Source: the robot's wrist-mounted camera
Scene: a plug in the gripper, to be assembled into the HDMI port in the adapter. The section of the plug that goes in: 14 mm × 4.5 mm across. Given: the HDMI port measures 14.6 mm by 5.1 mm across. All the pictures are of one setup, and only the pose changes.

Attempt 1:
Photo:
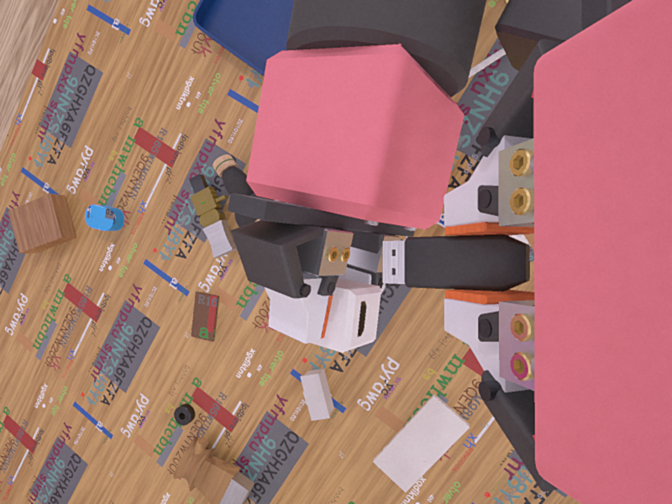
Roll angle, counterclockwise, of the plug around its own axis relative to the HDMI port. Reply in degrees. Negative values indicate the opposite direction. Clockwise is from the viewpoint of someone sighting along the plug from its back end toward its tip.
0

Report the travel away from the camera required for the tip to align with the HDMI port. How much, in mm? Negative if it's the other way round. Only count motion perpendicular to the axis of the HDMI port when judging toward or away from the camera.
22

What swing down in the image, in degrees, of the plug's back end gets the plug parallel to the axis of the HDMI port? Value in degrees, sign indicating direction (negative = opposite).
7

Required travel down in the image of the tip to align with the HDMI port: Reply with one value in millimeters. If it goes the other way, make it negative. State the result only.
22
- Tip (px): [385, 262]

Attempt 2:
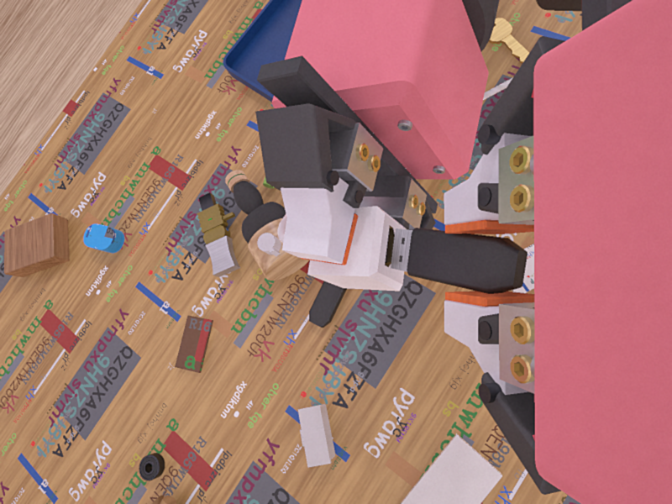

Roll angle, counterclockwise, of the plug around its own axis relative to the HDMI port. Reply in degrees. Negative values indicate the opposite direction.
15

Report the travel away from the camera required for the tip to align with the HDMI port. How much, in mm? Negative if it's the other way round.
-2

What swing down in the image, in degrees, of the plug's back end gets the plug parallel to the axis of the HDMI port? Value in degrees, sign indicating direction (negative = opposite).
-8

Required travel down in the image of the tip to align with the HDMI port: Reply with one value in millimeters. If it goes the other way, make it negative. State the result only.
-1
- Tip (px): [396, 248]

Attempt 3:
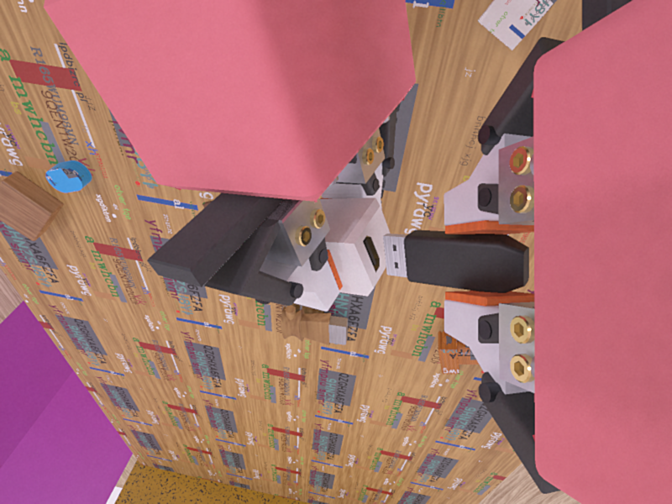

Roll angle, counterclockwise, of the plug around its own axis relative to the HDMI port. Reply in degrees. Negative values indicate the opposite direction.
-22

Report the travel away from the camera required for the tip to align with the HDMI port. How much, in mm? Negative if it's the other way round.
-2

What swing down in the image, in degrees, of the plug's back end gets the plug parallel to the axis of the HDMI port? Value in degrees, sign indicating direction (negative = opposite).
-2

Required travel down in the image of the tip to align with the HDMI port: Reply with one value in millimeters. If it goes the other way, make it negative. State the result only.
0
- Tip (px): [387, 253]

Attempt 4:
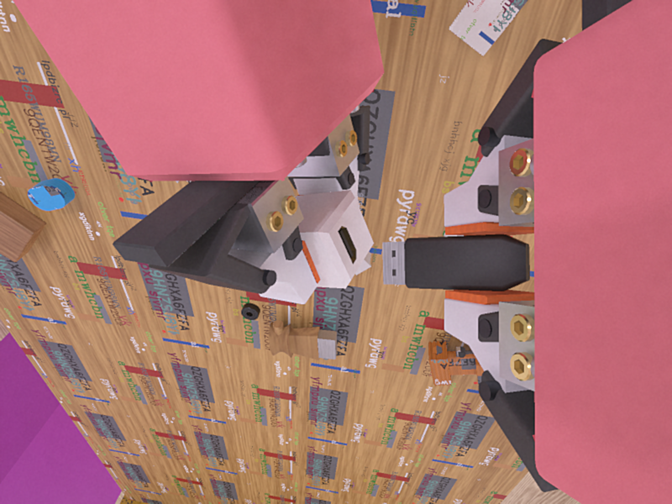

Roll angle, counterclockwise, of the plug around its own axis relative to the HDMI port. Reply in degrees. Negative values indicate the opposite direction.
-39

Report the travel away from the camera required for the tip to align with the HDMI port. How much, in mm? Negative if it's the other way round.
-6

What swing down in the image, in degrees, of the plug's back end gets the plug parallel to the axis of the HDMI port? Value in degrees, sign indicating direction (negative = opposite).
1

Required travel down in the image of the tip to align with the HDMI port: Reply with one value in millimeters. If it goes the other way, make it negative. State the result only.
-7
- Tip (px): [385, 263]

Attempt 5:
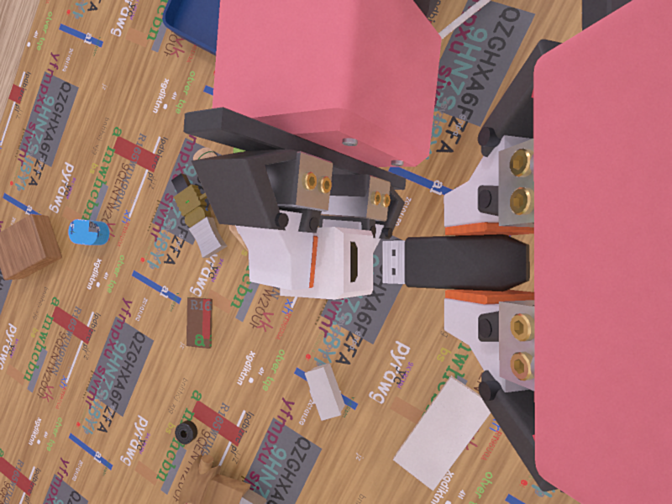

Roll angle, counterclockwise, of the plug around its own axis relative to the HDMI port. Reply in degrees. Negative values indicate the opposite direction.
0

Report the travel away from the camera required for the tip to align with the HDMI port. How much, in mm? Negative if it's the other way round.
0

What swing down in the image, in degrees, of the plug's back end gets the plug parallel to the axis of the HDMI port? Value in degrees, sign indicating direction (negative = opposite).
0

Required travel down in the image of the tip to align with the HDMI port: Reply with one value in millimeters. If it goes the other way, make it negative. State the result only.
0
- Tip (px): [385, 262]

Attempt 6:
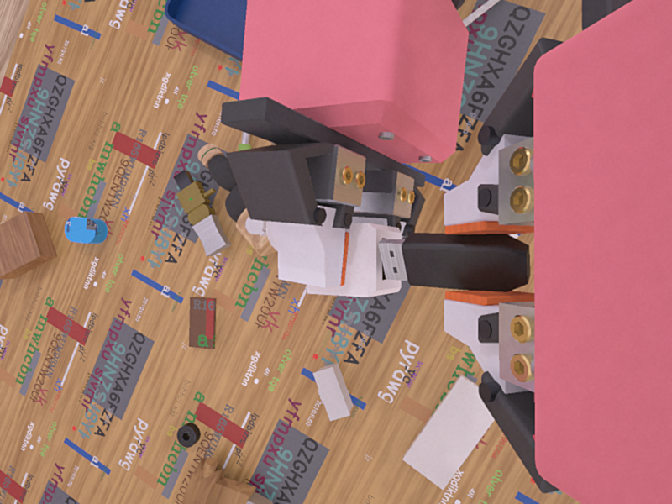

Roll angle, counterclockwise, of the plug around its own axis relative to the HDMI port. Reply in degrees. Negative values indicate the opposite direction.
31

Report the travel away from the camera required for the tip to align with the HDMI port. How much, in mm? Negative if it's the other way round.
5

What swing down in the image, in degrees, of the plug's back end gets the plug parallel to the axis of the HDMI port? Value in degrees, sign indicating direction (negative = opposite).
-2

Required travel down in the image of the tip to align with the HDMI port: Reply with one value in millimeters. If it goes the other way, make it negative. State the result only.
0
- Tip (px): [384, 258]

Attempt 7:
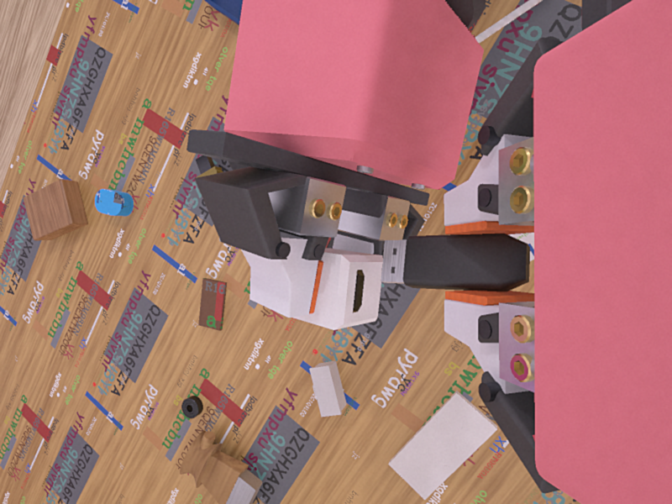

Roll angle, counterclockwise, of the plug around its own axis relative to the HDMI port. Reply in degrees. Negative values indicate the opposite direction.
-12

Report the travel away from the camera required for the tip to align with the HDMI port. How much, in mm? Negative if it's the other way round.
-4

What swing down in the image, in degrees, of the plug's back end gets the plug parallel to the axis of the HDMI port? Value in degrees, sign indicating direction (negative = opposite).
7

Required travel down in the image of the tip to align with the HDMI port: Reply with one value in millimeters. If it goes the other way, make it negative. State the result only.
11
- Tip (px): [385, 262]

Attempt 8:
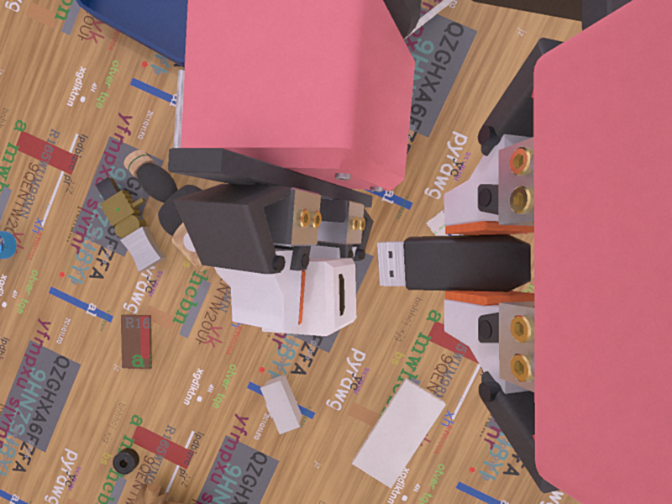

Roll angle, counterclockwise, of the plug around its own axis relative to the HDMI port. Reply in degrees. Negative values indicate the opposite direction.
7

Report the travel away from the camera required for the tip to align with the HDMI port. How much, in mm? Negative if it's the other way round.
4

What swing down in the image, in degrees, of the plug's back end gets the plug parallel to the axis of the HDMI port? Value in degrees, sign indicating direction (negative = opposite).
0

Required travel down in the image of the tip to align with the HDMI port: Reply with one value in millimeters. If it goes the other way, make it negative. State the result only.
11
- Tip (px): [380, 263]
